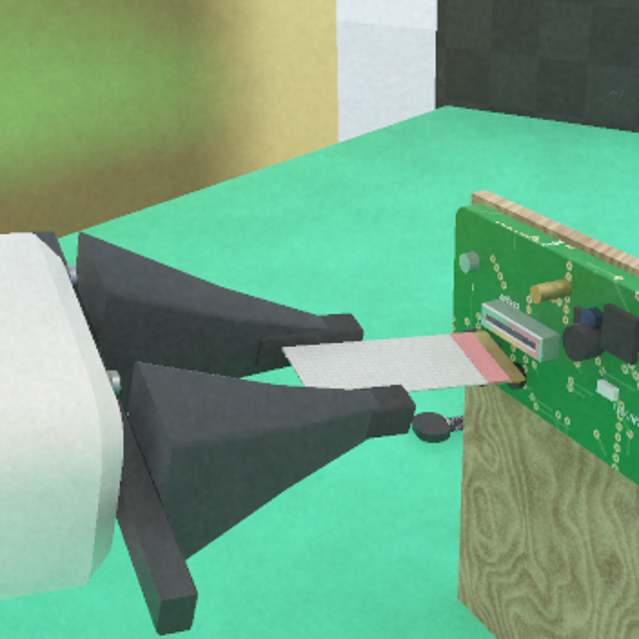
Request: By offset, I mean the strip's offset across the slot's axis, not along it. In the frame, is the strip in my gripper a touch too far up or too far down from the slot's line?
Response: down
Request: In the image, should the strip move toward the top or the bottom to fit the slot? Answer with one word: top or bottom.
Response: top
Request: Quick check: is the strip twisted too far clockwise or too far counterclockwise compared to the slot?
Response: clockwise
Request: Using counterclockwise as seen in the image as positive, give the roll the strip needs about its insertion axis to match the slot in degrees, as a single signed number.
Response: 14.1
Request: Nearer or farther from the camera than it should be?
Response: farther
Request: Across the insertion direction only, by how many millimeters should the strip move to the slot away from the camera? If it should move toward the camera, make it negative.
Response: -3.1 mm
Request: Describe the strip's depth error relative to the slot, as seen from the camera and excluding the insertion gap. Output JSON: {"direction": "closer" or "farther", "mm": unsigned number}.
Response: {"direction": "farther", "mm": 3.1}
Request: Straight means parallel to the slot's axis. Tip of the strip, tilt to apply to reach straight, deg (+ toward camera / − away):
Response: 2.3°
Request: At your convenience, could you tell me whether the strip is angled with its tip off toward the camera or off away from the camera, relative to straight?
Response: Away
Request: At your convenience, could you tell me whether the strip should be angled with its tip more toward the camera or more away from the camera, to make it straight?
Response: Toward
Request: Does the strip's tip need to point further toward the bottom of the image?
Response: No
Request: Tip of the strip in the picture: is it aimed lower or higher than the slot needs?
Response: lower
